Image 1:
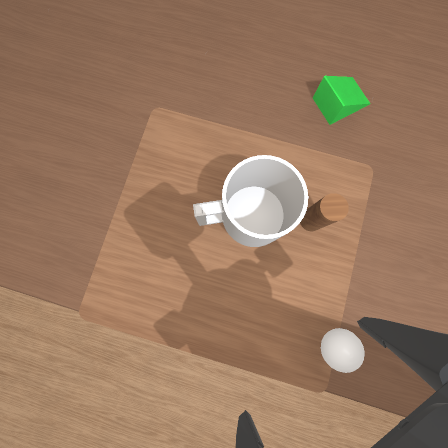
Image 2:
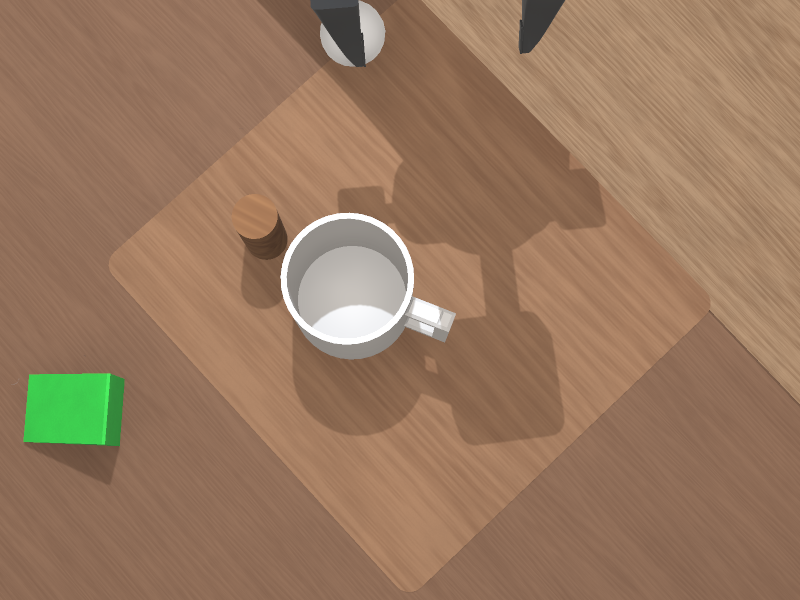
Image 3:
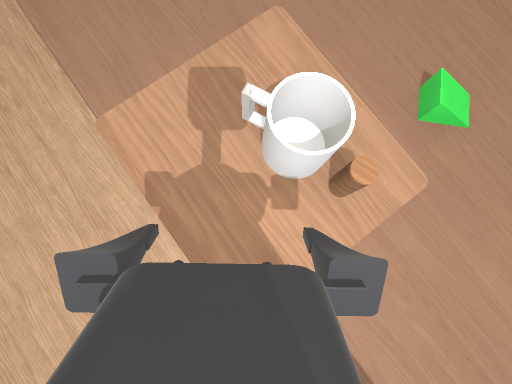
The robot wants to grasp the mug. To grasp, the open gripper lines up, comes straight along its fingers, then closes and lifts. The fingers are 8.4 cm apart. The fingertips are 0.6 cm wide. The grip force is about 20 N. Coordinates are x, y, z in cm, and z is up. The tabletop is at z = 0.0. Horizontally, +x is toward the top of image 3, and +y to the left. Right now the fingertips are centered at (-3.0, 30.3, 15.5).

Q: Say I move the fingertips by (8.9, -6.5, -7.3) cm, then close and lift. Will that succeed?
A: Yes
